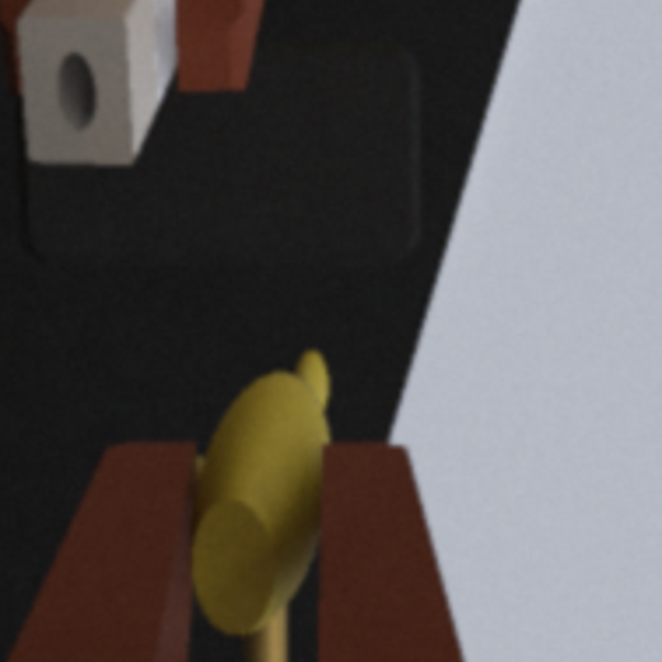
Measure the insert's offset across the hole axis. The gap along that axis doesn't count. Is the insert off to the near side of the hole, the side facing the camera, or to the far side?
far
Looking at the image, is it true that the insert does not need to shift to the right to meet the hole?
Yes
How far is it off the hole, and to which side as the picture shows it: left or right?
22.4 mm to the right
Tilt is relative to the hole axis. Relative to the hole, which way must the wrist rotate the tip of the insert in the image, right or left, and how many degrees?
Left, 5.9 degrees
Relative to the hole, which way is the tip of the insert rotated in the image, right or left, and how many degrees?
Right, 5.9 degrees
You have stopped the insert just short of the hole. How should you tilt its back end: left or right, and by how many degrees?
Right, 5.9°
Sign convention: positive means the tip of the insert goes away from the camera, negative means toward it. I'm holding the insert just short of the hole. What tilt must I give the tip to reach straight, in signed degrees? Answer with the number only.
-5.8
